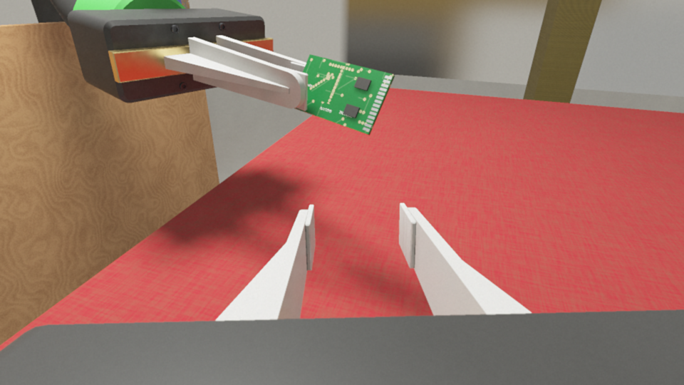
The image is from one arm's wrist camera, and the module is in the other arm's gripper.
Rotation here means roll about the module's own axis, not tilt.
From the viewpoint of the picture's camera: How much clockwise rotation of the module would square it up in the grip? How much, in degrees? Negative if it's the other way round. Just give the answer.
-31.4
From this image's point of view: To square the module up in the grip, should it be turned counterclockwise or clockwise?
counterclockwise
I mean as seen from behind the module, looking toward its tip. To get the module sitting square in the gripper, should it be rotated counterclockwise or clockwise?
clockwise
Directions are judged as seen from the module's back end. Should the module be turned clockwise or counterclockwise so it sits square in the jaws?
clockwise
